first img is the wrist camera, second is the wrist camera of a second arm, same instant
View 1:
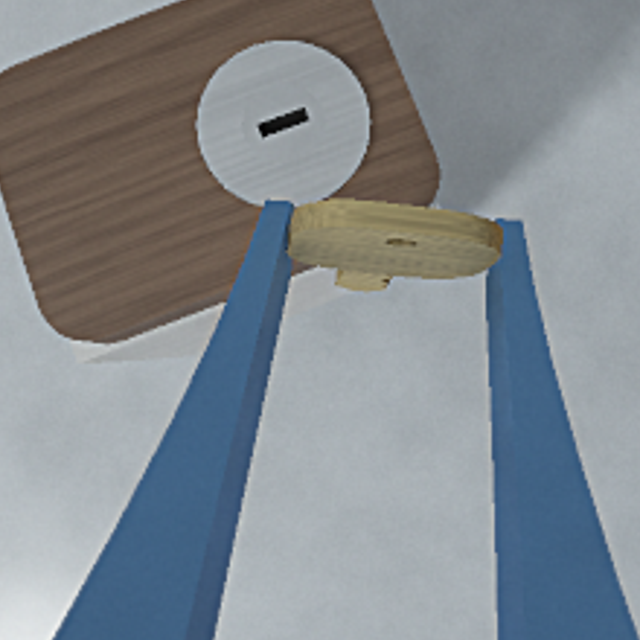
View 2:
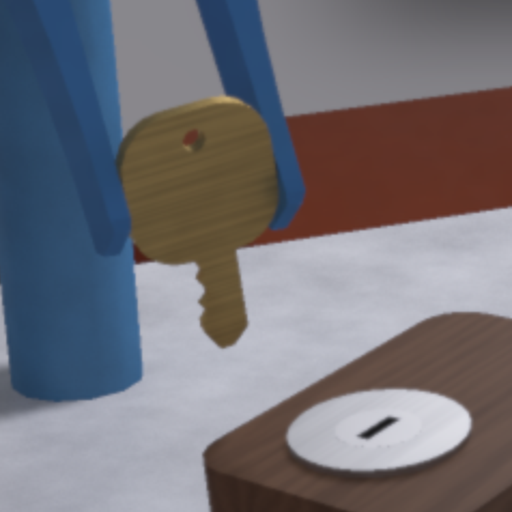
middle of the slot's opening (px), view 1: [283, 122]
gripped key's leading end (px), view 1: [360, 284]
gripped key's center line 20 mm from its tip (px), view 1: [378, 260]
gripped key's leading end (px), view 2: [225, 344]
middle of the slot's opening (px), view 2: [378, 427]
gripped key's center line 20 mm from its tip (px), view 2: [208, 245]
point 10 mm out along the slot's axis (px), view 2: [373, 374]
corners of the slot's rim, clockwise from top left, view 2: [355, 436], [388, 416], [401, 419], [368, 440]
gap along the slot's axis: 9.8 mm
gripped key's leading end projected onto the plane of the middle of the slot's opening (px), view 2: [232, 393]
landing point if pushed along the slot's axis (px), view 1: [356, 288]
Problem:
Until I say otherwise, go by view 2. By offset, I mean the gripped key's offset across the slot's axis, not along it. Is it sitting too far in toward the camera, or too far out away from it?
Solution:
Too far out away from it
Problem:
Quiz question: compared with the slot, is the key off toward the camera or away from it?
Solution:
Away from it
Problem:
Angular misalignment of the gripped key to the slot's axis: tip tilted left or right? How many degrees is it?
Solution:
2 deg right
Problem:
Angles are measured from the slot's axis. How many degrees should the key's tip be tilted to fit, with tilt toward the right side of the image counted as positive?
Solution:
-2°
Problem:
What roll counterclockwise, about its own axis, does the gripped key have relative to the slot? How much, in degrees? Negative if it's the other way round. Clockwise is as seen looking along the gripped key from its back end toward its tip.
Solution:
-27
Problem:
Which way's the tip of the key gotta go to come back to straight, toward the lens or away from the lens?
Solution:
Toward
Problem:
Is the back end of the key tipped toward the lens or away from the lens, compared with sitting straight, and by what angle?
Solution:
Toward the lens, 6°
